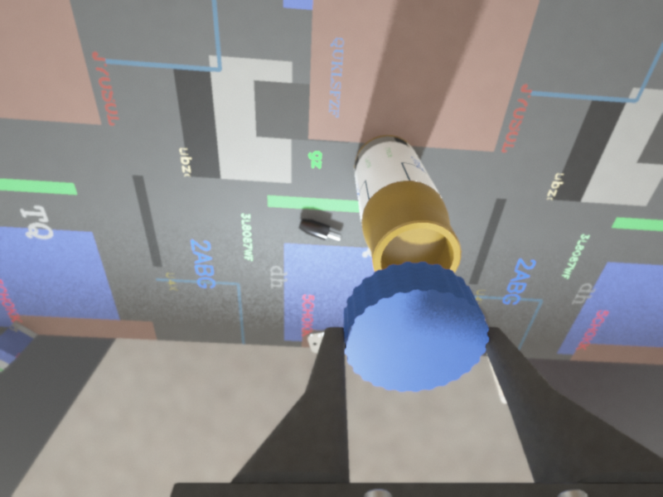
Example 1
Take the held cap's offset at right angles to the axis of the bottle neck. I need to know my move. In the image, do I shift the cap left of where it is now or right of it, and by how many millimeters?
Right of it, 8.7 mm
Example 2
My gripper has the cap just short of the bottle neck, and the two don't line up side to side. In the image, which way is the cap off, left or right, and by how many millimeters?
Left, 8.7 mm
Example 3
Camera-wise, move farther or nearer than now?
Farther
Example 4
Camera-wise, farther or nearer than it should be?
Nearer
